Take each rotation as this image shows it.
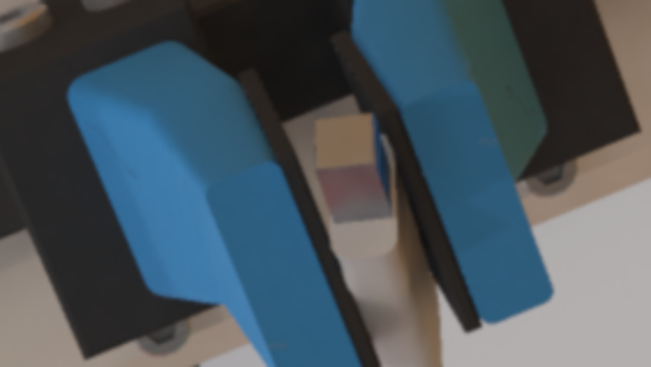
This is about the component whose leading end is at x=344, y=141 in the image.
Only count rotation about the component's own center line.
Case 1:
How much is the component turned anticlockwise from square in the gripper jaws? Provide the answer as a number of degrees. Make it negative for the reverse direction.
-19

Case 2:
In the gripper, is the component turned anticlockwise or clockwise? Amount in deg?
19 deg clockwise
